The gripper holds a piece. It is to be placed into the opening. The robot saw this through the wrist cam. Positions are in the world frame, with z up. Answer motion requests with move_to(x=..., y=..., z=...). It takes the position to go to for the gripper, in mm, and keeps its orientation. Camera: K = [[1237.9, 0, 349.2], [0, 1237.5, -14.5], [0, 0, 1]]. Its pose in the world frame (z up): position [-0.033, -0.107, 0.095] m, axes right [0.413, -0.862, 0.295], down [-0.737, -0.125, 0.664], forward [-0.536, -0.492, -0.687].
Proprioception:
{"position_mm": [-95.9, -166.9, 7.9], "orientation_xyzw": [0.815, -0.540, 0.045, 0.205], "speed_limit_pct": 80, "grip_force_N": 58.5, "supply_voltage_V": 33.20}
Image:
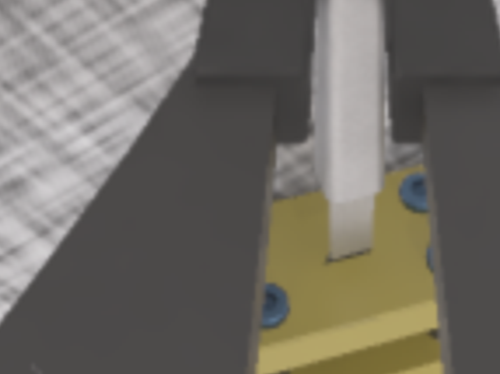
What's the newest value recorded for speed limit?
80%
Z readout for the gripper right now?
7.9
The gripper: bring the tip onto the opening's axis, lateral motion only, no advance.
move_to(x=-95.9, y=-166.9, z=6.4)
